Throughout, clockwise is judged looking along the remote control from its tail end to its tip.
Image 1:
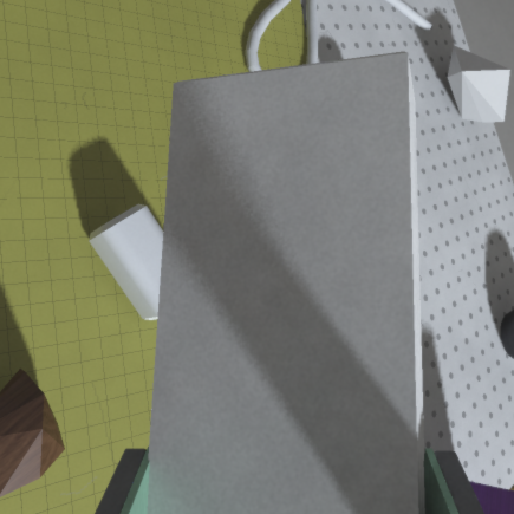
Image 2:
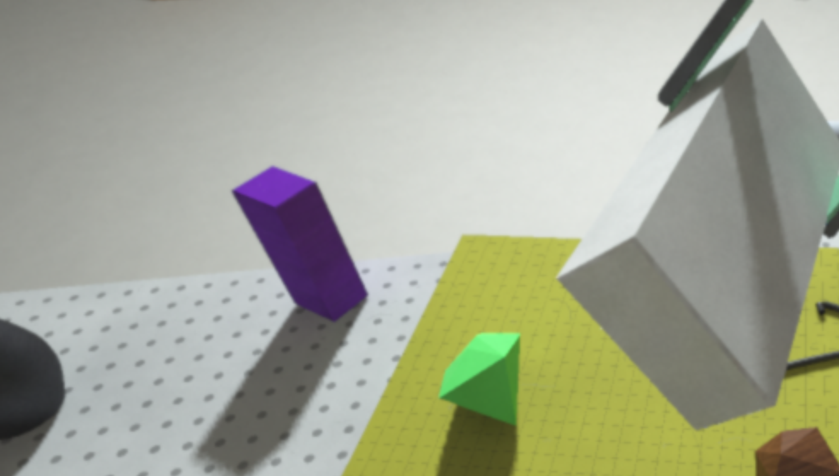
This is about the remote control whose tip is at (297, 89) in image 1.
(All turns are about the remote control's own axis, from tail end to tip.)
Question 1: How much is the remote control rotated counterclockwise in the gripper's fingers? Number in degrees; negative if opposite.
16.6

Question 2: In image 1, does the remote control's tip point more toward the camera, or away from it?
away

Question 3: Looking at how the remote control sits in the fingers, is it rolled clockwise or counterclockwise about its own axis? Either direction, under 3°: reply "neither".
counterclockwise
